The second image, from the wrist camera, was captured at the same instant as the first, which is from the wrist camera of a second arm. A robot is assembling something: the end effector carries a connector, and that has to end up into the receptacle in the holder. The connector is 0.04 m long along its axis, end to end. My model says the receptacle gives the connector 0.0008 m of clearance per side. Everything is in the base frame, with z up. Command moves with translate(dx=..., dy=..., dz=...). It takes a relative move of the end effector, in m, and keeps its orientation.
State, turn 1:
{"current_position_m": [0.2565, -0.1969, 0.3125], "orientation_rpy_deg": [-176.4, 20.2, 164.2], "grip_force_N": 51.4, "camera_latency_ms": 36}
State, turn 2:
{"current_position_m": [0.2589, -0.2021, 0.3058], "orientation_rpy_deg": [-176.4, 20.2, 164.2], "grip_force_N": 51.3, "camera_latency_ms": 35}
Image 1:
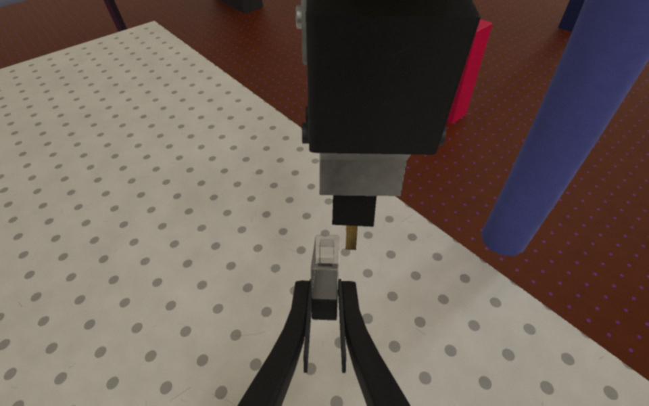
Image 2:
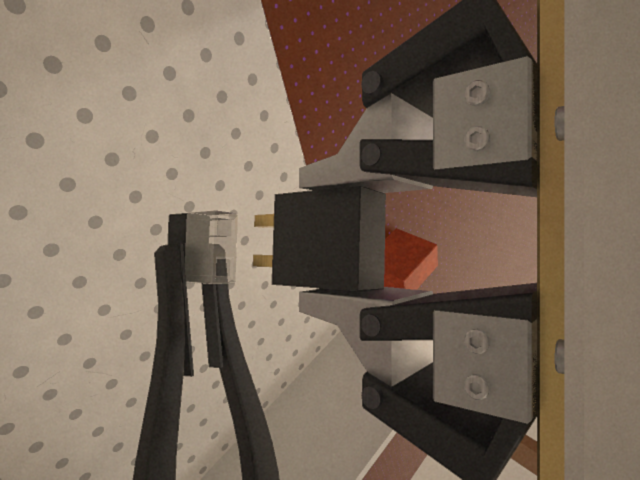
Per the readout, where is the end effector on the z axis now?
0.3058 m
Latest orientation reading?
[-176.4, 20.2, 164.2]
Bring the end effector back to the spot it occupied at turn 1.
translate(dx=-0.0024, dy=0.0052, dz=0.0067)
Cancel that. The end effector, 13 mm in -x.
translate(dx=-0.0130, dy=0.0000, dz=0.0000)
